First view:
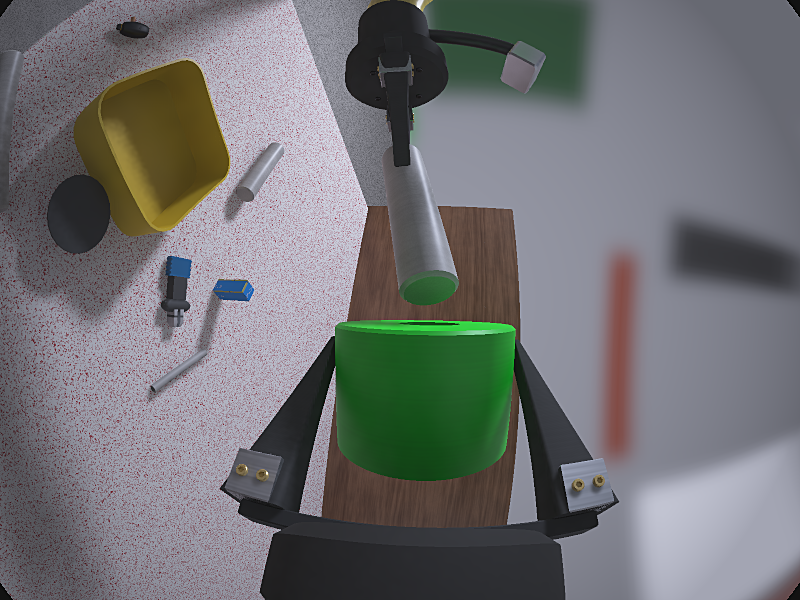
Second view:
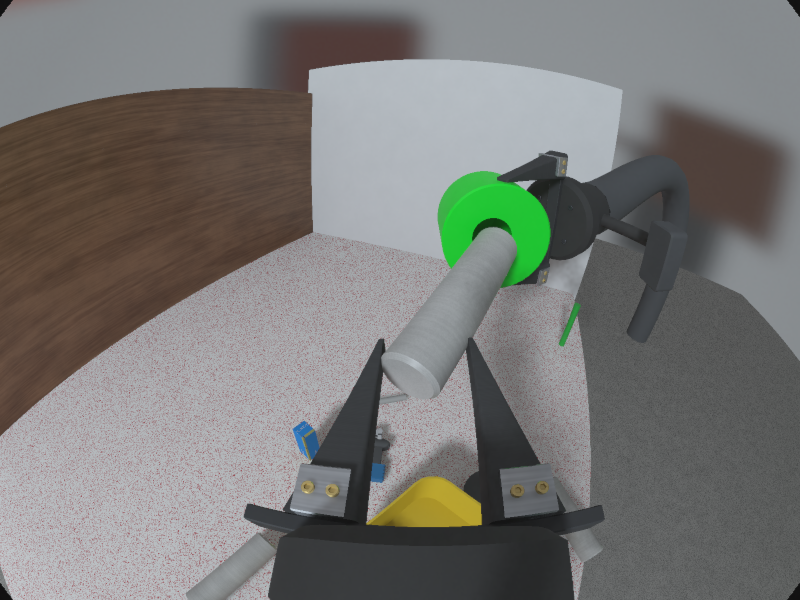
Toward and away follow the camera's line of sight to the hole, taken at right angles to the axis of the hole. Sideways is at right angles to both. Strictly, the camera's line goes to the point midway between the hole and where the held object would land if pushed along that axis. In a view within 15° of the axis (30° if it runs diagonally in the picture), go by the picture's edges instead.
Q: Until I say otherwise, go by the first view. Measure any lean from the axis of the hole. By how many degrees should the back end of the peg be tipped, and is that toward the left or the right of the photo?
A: 10°, toward the right.
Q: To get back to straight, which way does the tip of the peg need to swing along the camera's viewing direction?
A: Away from the camera
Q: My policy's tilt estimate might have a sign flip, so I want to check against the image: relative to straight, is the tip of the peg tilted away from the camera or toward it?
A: The tip is tilted toward the camera.
